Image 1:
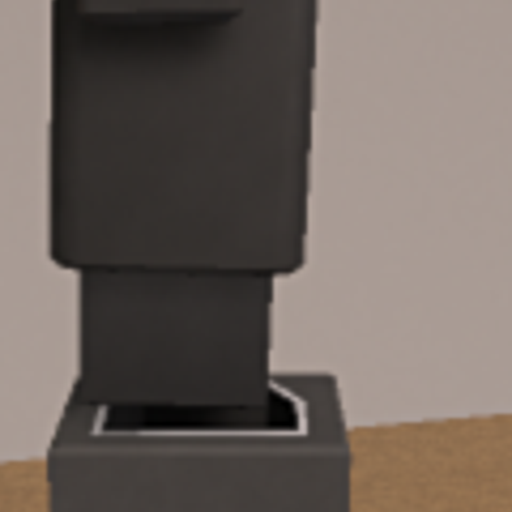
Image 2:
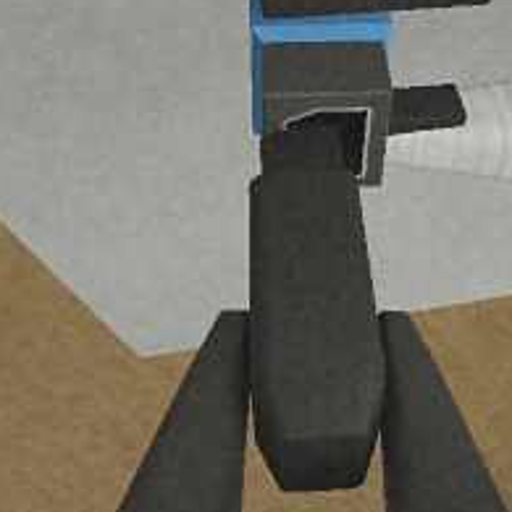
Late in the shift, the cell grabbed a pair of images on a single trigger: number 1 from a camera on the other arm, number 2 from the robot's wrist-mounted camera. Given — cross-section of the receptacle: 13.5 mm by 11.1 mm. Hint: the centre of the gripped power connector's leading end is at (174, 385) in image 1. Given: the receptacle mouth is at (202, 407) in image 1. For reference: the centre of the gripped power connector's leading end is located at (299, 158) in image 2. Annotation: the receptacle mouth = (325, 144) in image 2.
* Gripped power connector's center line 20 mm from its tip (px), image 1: (182, 112)
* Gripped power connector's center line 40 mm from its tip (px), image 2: (320, 443)
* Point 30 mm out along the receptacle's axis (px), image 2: (345, 343)
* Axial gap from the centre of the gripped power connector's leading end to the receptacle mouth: 0.6 mm
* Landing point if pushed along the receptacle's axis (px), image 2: (299, 155)
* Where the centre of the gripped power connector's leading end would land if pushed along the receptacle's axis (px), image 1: (174, 392)
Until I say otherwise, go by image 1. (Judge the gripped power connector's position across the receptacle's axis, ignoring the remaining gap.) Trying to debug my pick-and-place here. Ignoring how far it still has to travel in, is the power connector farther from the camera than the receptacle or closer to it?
Farther
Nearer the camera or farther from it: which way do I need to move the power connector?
Nearer the camera.
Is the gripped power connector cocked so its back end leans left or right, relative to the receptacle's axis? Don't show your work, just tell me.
Right
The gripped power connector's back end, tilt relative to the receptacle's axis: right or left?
Right
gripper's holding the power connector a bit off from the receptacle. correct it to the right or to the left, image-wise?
to the right
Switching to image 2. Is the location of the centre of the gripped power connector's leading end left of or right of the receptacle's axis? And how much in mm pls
Left, 3.8 mm
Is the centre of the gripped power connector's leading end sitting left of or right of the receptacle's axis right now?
Left
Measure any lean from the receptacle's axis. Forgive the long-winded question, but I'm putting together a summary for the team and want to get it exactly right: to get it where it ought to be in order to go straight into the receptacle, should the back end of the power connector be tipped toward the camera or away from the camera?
Away
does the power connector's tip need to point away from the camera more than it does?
no
